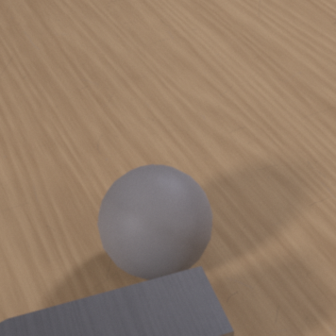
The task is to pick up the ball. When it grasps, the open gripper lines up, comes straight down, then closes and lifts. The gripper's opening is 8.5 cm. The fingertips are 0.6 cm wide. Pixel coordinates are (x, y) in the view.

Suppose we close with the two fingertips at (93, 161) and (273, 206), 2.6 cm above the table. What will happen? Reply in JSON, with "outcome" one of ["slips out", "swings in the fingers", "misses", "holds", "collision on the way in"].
{"outcome": "slips out"}
